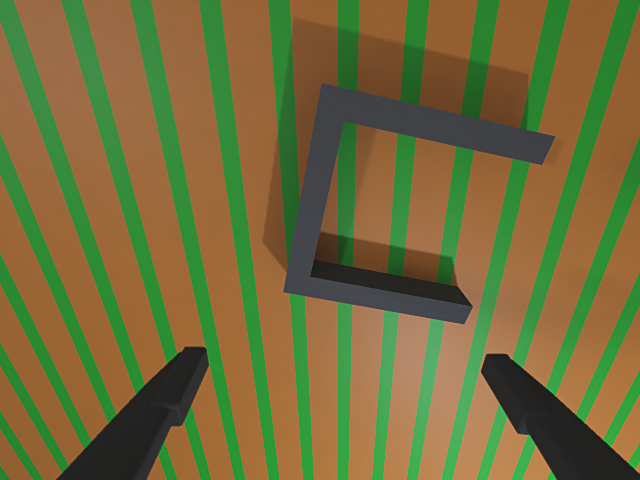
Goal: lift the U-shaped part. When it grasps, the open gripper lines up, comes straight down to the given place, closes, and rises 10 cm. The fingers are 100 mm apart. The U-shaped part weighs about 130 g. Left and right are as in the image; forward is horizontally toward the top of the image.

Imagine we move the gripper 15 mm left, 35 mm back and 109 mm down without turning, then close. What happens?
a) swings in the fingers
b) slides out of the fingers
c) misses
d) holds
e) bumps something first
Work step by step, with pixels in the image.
Open fingertips: (246, 281) and (381, 284)
Their height above the table: 6 mm
Way in: a finger hits the U-shaped part at (388, 294).
Answer: e
